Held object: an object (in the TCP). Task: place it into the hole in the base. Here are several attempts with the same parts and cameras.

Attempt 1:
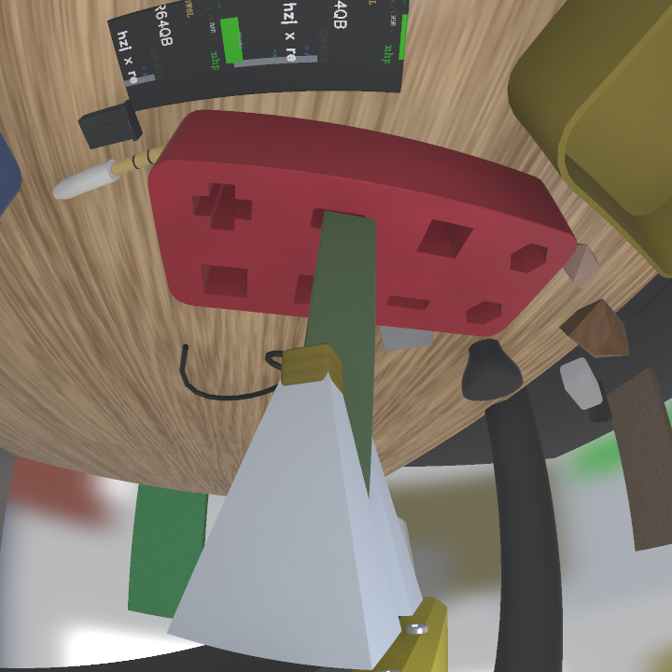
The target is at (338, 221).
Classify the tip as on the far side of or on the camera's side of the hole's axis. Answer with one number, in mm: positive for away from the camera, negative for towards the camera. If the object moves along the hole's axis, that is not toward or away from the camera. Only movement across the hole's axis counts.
-6
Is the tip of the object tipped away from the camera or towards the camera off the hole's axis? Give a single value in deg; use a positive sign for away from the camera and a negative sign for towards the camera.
2
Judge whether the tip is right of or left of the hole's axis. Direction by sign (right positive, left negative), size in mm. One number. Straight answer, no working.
3
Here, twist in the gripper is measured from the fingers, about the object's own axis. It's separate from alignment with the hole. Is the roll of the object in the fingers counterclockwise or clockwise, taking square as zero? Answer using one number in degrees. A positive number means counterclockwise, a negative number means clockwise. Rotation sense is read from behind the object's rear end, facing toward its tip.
-27

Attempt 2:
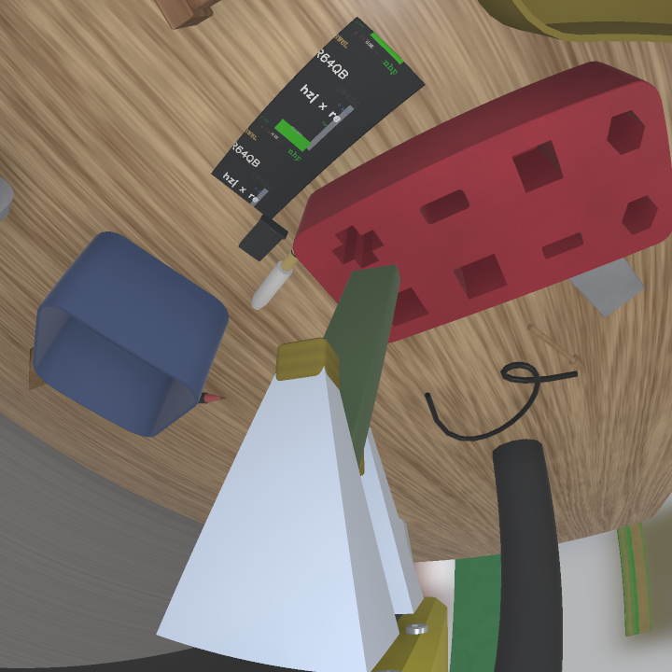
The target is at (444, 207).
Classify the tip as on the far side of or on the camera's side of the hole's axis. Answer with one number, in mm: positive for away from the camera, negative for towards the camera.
10
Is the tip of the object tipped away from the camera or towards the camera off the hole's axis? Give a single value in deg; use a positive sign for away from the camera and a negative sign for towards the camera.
12
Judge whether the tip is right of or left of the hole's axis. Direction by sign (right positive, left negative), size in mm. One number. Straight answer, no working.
-27
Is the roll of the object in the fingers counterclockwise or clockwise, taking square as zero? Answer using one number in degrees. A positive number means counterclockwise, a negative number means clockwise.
3

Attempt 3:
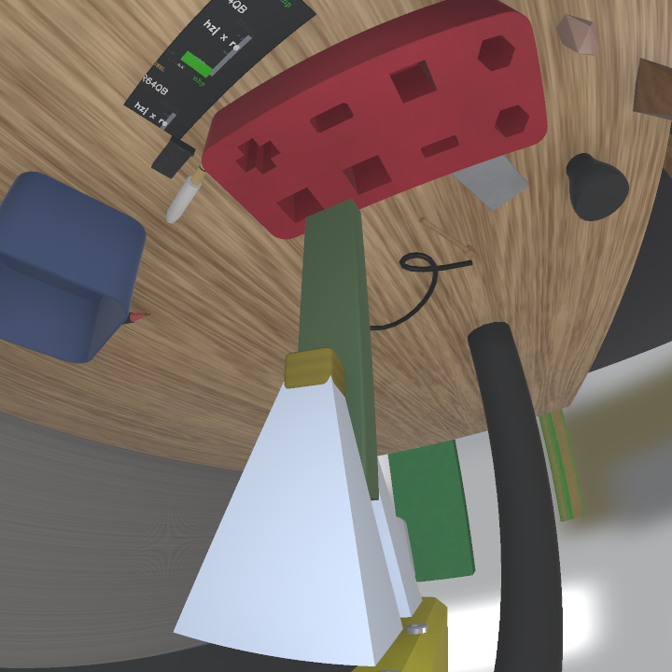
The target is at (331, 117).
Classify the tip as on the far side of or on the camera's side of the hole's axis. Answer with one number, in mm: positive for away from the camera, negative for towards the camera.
-5
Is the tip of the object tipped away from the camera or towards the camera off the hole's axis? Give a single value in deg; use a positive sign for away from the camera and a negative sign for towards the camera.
5
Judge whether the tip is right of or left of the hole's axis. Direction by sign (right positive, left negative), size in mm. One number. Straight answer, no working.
-5
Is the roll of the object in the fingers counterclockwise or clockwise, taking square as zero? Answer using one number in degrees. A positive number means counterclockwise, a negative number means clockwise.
10

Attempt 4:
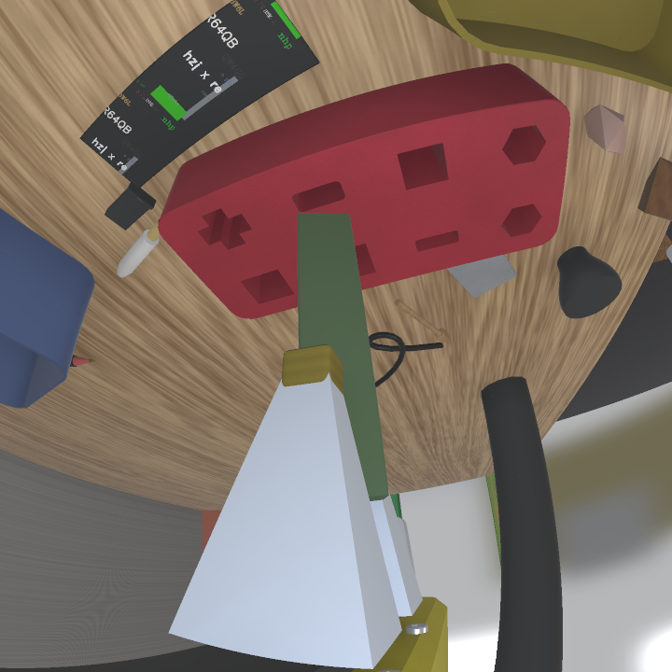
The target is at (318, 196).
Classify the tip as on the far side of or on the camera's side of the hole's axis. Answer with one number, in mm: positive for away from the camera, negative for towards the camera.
-6
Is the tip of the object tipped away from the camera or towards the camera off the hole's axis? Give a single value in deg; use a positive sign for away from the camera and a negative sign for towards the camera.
1
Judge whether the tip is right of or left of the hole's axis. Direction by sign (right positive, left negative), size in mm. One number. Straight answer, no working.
1
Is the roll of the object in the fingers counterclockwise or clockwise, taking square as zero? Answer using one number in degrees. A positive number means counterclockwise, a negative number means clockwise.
-23
